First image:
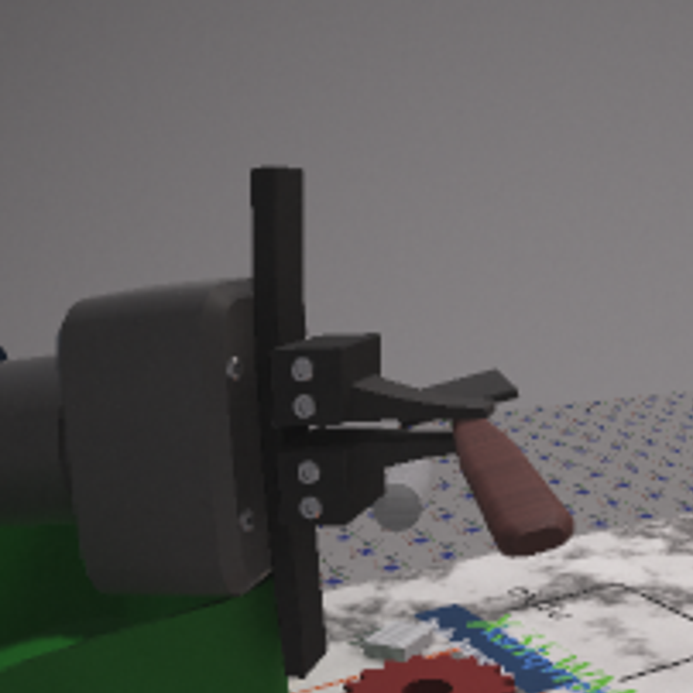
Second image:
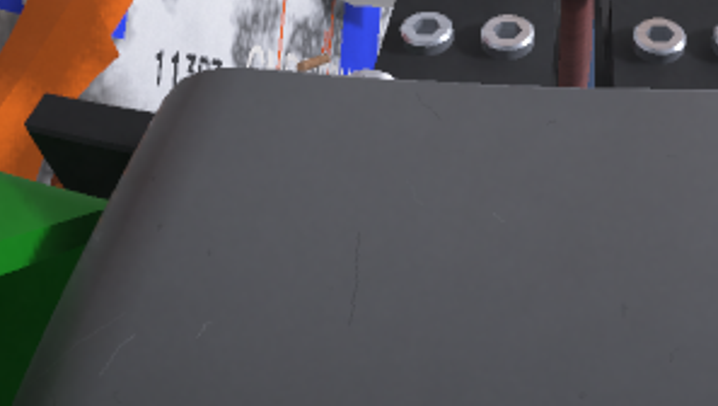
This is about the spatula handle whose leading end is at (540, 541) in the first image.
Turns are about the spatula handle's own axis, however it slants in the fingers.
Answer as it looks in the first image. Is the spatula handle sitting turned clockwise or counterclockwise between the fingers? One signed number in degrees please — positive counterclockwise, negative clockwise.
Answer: 12

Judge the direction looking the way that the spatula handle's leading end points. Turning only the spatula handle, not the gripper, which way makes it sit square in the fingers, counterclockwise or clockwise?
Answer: Counterclockwise

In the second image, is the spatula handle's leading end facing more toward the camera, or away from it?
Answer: Away

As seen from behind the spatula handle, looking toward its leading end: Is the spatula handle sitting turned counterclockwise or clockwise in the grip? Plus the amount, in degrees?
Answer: Clockwise, 12 degrees
